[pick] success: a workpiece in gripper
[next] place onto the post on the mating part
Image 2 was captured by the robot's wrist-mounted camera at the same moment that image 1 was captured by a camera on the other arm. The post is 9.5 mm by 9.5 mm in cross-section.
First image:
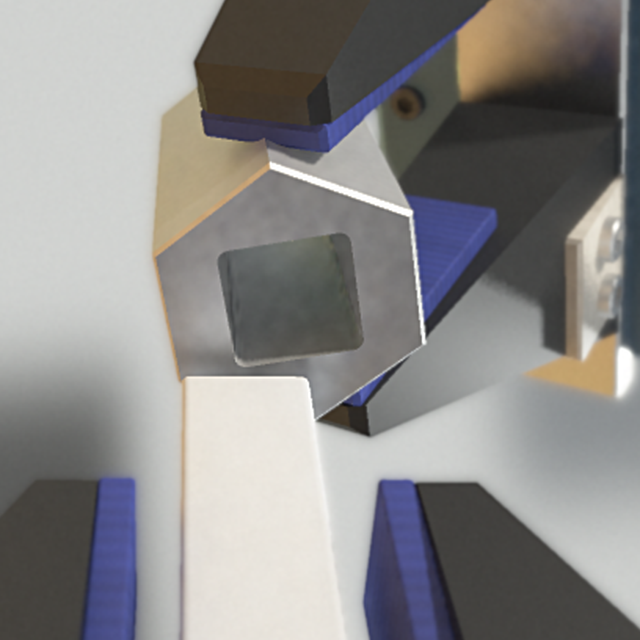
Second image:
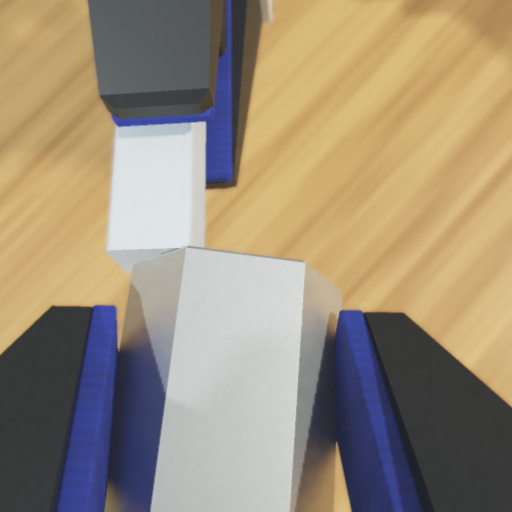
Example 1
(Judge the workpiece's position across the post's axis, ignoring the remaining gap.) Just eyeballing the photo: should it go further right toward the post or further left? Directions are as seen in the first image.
It should go further left.
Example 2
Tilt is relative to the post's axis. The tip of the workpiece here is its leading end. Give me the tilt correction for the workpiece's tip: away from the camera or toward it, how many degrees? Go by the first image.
Away from the camera, 6.3°
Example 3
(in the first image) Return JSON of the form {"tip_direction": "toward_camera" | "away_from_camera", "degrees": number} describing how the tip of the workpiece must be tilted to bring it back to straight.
{"tip_direction": "away_from_camera", "degrees": 6.3}
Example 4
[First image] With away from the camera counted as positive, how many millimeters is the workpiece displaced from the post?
-9 mm
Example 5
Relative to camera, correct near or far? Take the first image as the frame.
Far
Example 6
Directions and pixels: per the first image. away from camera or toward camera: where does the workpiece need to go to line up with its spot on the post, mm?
away from camera, 9 mm
